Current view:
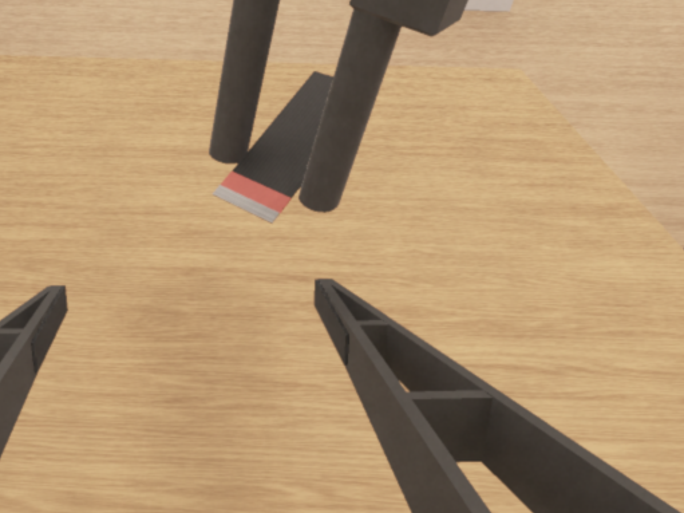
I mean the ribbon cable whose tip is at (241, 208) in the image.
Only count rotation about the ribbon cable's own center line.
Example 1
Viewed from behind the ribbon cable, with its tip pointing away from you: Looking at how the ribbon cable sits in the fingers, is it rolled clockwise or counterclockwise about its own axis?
Clockwise
